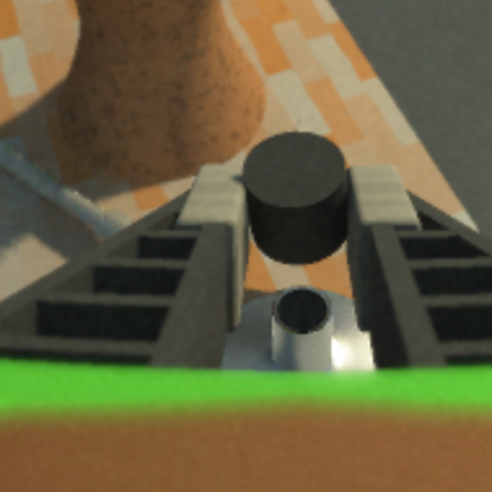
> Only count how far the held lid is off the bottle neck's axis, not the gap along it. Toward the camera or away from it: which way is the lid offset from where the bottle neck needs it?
Away

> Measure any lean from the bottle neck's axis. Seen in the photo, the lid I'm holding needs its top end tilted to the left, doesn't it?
No
